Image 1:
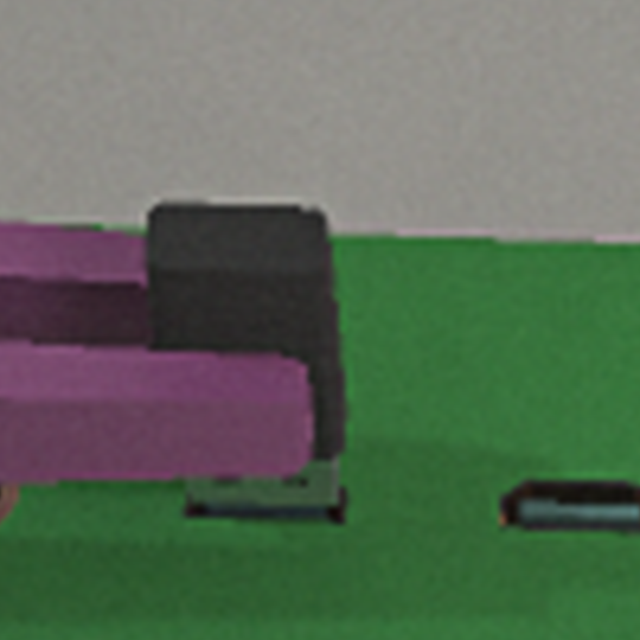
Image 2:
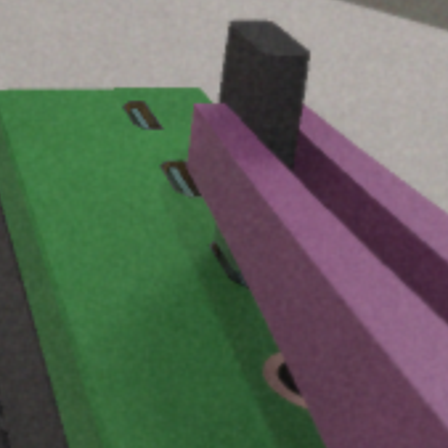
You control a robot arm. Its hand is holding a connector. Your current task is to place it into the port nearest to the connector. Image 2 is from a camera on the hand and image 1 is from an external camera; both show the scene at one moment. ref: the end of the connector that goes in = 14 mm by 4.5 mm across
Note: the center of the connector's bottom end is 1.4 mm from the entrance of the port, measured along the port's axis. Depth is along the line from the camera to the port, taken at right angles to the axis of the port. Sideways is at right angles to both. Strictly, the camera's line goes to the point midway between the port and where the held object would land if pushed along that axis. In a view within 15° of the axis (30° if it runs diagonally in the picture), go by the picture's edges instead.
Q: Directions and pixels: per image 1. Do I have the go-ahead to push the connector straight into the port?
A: Yes. It's lined up and straight, so slide it straight in.

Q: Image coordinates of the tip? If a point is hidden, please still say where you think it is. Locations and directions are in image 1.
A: (265, 485)

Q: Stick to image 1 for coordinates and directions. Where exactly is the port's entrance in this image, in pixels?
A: (266, 495)

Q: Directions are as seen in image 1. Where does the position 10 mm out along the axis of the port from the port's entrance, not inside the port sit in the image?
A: (258, 432)

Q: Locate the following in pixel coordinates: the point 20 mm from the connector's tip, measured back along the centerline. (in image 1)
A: (250, 357)

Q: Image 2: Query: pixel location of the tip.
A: (237, 254)

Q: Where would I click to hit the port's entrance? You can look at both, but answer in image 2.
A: (236, 262)

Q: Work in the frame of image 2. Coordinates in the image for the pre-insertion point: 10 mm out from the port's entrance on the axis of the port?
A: (244, 208)

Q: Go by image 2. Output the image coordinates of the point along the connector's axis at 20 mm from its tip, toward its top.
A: (253, 143)

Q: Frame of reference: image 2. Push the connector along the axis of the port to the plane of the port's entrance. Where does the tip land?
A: (236, 262)

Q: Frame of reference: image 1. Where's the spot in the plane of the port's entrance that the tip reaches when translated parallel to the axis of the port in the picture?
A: (266, 494)
